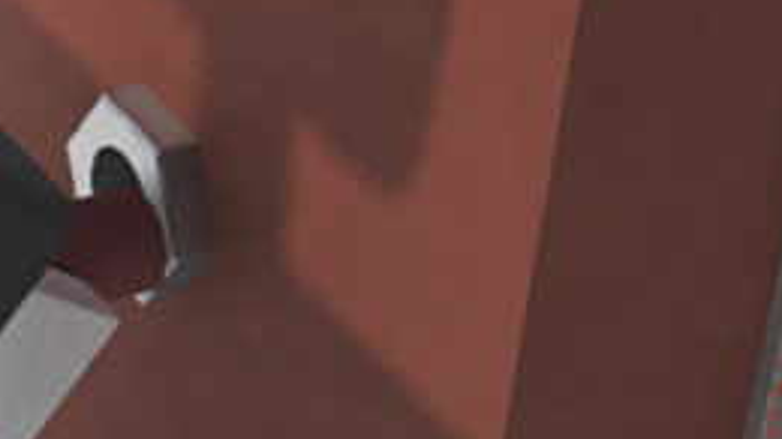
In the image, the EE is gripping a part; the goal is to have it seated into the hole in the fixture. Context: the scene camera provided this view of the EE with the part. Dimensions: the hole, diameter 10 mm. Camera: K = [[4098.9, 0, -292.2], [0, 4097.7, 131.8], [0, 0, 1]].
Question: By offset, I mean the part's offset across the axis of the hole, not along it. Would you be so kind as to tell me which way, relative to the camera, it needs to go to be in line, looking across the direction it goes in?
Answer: Away from the camera

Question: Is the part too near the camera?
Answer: Yes

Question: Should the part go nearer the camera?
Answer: No

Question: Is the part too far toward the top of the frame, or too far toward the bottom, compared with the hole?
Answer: Too far toward the bottom

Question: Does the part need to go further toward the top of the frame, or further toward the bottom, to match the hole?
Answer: Further toward the top
